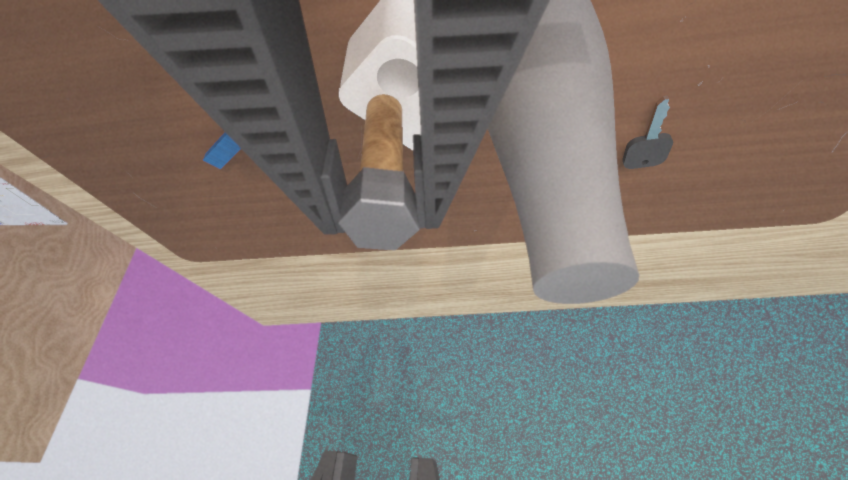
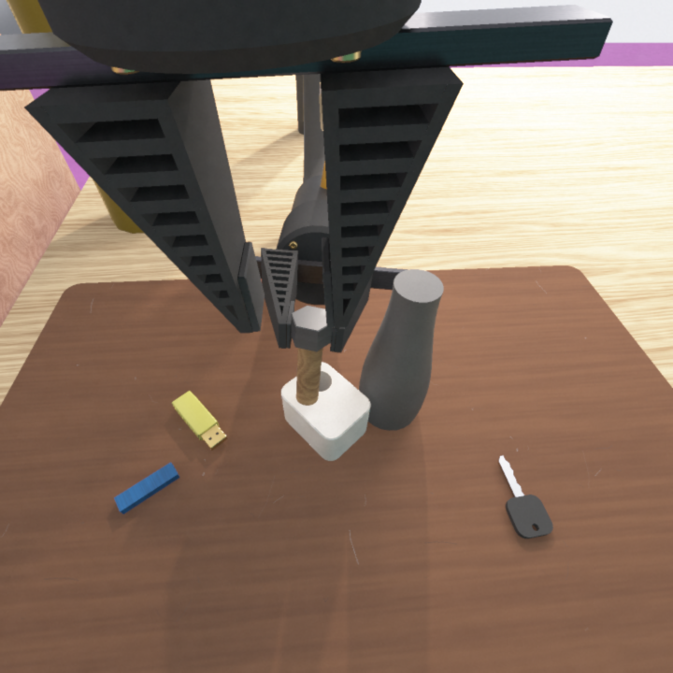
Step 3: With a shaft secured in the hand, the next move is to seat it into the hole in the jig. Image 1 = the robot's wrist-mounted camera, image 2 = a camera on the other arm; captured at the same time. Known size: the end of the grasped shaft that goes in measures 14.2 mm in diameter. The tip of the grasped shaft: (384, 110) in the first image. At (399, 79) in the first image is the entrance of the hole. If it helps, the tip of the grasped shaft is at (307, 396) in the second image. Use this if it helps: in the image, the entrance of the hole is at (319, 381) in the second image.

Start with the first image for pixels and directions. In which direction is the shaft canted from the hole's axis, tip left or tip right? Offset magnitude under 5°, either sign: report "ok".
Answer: ok
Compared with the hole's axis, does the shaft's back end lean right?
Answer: Yes
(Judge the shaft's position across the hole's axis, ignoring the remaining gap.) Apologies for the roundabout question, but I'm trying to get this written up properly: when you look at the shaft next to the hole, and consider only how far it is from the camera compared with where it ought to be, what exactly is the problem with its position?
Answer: It's too far from the camera
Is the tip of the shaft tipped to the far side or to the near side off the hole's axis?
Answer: Far side
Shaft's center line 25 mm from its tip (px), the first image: (382, 148)
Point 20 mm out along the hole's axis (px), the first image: (396, 117)
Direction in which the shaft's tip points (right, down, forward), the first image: [-0.05, -0.75, 0.66]
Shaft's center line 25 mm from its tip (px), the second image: (308, 368)
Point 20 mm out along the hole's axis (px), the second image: (319, 363)
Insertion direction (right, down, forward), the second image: [-0.03, 0.65, 0.76]
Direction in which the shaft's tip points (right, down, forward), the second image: [-0.09, 0.77, 0.63]
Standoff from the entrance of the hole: 1.5 mm
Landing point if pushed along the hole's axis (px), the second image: (307, 398)
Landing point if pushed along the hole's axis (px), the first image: (384, 108)
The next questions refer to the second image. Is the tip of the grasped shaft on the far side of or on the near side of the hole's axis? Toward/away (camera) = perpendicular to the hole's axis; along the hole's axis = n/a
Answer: Near side
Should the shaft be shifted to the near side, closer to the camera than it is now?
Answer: No
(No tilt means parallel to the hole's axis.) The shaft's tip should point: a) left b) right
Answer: b
